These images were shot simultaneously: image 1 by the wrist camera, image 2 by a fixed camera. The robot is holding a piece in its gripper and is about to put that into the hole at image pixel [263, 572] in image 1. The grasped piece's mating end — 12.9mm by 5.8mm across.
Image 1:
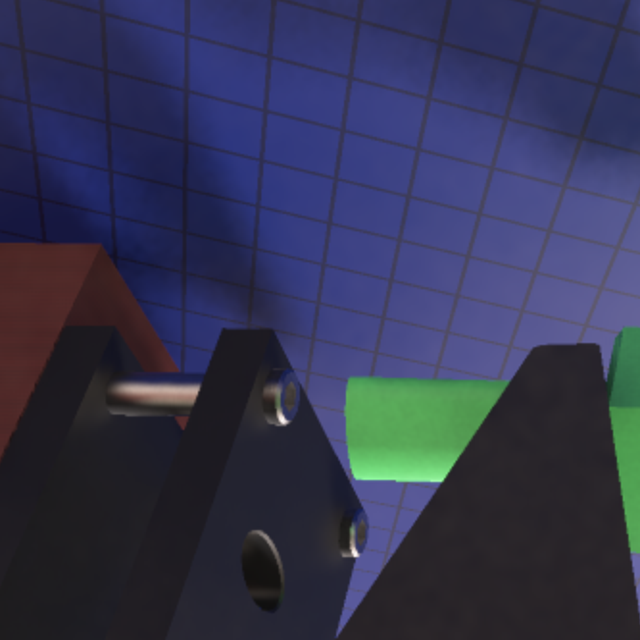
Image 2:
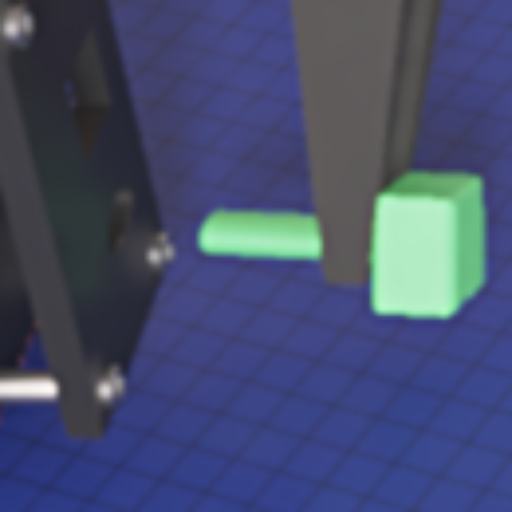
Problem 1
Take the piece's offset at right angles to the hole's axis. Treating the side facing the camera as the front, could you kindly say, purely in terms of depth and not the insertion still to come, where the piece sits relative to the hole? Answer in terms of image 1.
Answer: In front of it

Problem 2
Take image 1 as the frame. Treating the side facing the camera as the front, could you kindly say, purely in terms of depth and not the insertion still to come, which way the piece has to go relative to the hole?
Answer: Toward the back

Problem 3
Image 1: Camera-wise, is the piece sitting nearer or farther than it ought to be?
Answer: nearer

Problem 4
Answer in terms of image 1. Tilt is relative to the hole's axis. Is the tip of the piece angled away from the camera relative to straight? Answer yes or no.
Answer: no

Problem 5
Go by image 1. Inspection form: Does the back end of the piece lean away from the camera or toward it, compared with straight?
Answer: The back end leans 4° away from the camera.

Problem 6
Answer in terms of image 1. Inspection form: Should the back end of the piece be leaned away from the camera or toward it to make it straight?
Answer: The back end should be leaned 4° toward the camera.

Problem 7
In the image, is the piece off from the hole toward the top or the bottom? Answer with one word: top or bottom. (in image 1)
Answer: top
